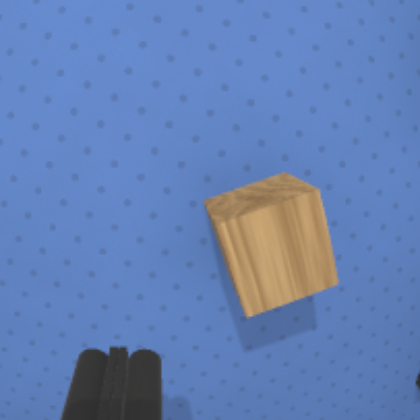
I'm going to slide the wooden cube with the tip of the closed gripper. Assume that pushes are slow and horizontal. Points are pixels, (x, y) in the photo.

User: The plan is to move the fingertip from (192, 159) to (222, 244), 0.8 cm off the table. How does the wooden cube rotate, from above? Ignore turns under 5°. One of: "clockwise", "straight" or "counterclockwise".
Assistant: counterclockwise
